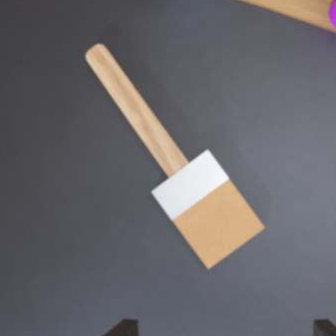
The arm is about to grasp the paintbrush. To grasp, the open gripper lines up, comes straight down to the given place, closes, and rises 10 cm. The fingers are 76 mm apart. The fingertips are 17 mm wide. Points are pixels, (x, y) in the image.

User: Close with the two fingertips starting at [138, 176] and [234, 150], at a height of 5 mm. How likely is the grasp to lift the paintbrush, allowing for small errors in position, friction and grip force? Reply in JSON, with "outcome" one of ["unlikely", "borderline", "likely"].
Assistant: {"outcome": "likely"}
